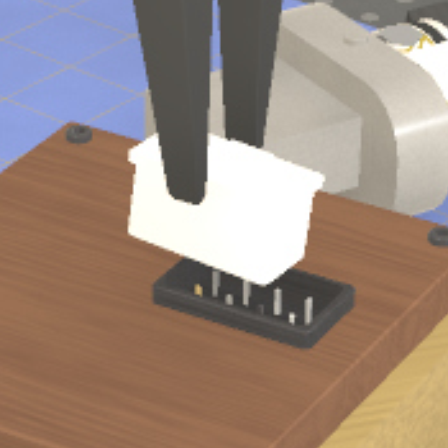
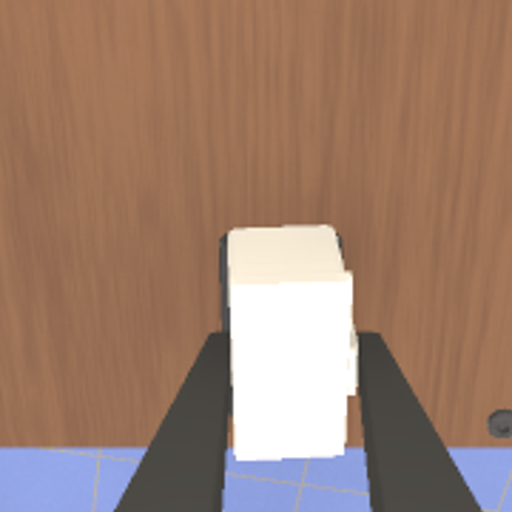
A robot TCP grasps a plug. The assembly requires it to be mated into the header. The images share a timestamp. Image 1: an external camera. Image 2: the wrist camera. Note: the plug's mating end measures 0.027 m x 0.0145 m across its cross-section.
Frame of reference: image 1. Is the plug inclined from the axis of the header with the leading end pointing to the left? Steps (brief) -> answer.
Leading end at (215, 245)
10 mm back along its center line: (223, 191)
If it were straight, that would be at (216, 192)
The difference has a component of 6.7 px to the right
At about 6.05 px/mm, that's 6.7 / 6.05 = 1.1 mm
Its rear end leans asin(1.1 / 10) = 6° that way, so its leading end points to the left
Answer: Yes

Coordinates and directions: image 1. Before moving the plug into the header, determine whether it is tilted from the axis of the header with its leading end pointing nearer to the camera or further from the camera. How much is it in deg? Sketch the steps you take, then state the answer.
Leading end at (215, 245)
10 mm back along its center line: (223, 191)
If it were straight, that would be at (216, 192)
The difference has a component of 1.0 px further from the camera
At about 2.9 px/mm, that's 1.0 / 2.9 = 0.3 mm
Its rear end leans asin(0.3 / 10) = 2° that way, so its leading end points nearer to the camera
Answer: Nearer, 2°

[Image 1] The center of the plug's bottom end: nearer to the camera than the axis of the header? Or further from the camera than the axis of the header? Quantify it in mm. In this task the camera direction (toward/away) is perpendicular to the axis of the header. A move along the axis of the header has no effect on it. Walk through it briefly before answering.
Image 1: leading end at (215, 245), header at (253, 285)
Image 2: leading end at (281, 309), header at (281, 336)
Let g be the gap along the axis, d the offset away from image 1's camera, and s the offset to the right in image 1
s ≈ -6.6 mm
In image 1 it looks 6.5 mm out along the axis: 0.86 g + 0.51 d = 6.5
In image 2 it looks 0.0 mm across the axis (right is positive): 0.87 d + 0.49 s = 0.0
Solving: g = 5.4 mm, d = 3.7 mm
Answer: Further, 3.7 mm

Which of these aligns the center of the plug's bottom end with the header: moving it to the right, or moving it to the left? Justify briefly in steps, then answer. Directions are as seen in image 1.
Leading end at (215, 245), header at (253, 285)
Gap along the axis ≈ 5.4 mm
Pushed straight in, it lands at (214, 273)
Its miss has a component of 39.0 px to the left
Scale that way ≈ 5.95 px/mm
Offset = 39.0 / 5.95 = 6.6 mm
Answer: Right
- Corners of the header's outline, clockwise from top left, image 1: (160, 283), (204, 245), (346, 287), (304, 326)
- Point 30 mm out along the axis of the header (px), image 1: (258, 123)
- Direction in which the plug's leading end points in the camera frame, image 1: [-0.12, 0.81, 0.57]
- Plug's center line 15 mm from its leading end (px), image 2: (290, 374)
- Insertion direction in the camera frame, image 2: [0.00, -0.54, 0.84]
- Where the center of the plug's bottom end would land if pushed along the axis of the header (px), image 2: (281, 291)

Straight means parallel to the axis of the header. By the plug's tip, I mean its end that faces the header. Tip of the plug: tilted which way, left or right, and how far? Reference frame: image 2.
5° to the left

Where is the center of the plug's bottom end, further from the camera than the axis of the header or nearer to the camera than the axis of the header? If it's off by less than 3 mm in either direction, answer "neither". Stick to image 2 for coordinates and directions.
Nearer
